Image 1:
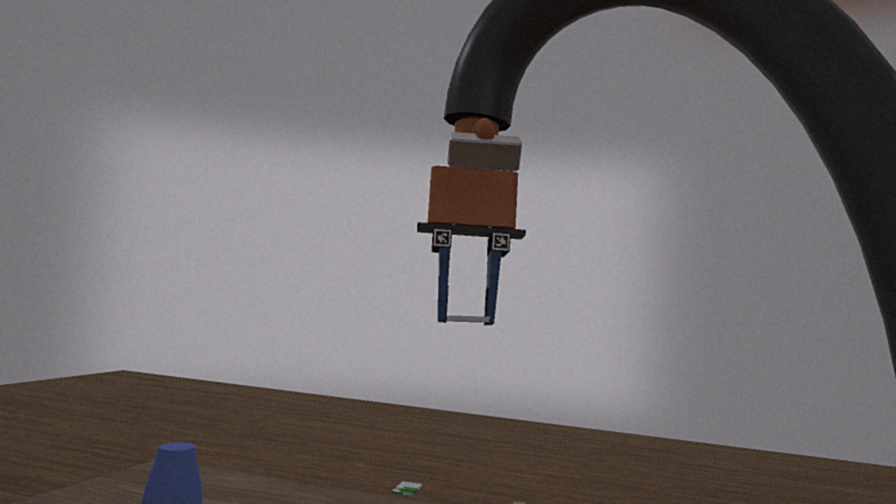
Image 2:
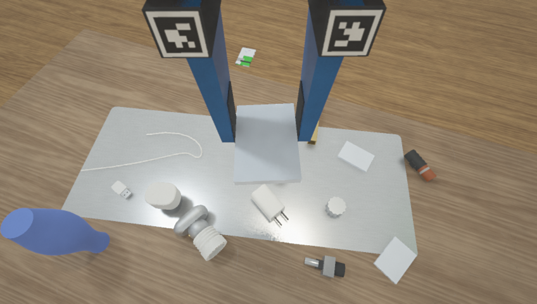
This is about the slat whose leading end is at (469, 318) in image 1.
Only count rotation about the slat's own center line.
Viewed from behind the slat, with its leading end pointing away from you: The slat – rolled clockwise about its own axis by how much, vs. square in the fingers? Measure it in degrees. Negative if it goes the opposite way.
2
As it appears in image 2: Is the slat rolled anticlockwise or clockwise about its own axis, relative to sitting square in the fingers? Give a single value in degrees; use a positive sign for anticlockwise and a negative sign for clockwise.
2
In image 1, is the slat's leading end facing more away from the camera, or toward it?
toward
